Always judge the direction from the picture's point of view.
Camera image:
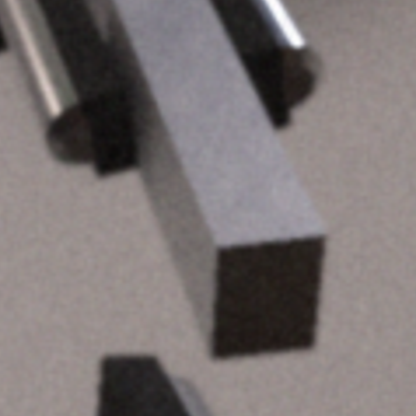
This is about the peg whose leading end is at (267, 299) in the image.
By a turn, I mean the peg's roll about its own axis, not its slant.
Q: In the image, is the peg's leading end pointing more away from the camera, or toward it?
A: toward
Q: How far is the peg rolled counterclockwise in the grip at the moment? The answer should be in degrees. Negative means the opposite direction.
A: -10
